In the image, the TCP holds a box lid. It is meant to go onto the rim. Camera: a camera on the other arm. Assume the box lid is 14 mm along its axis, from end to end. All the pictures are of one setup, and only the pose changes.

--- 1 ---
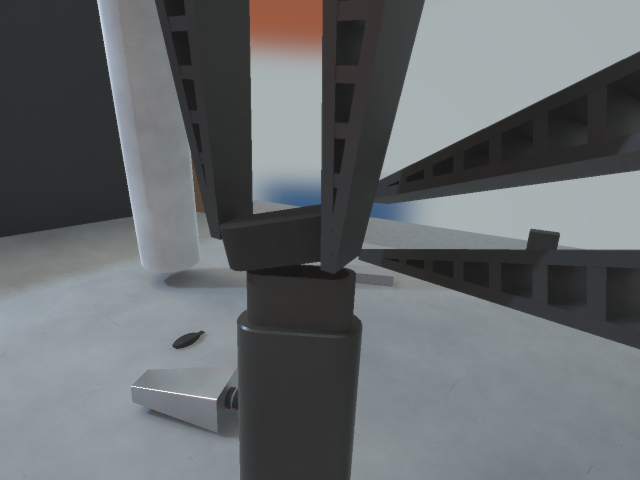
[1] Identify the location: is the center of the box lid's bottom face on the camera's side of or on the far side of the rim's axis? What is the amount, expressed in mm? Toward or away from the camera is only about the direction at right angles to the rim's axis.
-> Far side, 0.5 mm
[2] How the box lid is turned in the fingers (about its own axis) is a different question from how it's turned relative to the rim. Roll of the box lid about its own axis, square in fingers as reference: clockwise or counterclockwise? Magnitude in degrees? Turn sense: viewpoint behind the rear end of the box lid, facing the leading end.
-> Counterclockwise, 26.0 degrees
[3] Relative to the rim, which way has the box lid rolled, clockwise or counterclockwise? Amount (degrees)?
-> Clockwise, 2.8 degrees
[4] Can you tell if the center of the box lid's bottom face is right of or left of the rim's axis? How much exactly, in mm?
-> Left, 4.0 mm
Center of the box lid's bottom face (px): (289, 256)
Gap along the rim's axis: 4.4 mm

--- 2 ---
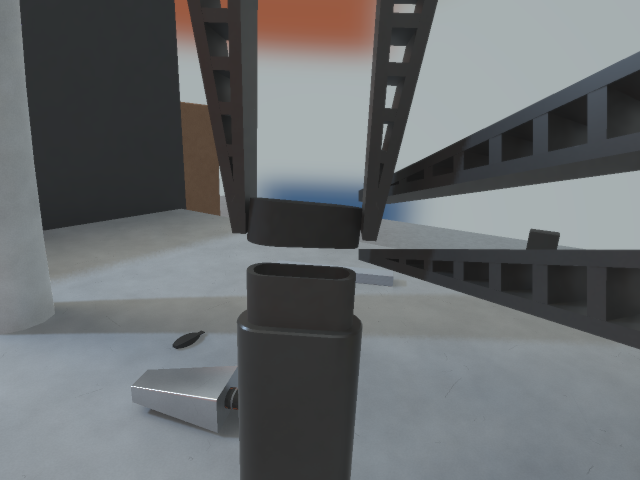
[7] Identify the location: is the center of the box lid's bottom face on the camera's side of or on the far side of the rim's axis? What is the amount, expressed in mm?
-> Far side, 8.5 mm
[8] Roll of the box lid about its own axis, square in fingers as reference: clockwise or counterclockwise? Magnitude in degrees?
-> Counterclockwise, 27.7 degrees
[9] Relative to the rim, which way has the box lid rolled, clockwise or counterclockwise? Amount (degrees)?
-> Counterclockwise, 27.5 degrees
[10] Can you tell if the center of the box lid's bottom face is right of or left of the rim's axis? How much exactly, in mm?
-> Right, 0.8 mm
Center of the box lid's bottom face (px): (304, 243)
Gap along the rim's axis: 6.8 mm
